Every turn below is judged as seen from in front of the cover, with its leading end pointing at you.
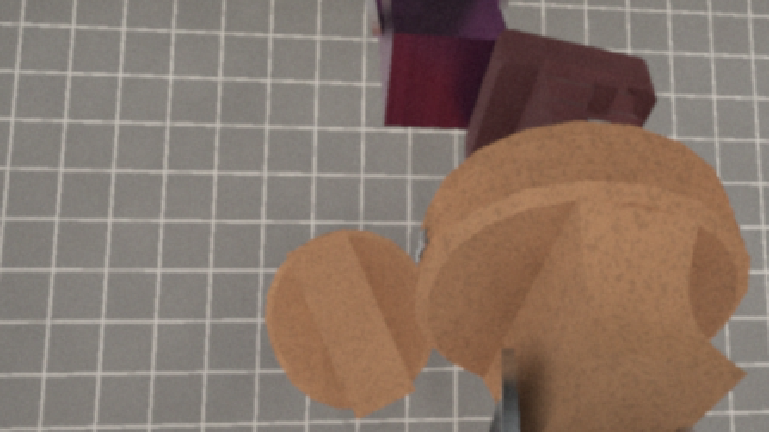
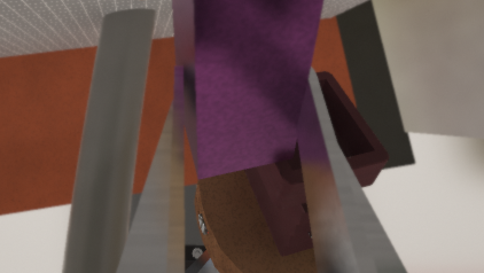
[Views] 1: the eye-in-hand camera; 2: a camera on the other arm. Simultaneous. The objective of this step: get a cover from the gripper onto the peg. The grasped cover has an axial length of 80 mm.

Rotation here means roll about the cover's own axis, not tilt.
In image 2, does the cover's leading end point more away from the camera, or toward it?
Toward
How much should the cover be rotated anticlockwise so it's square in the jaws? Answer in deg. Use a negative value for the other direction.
-16
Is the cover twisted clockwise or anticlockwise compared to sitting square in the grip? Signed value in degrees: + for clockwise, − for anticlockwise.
-16
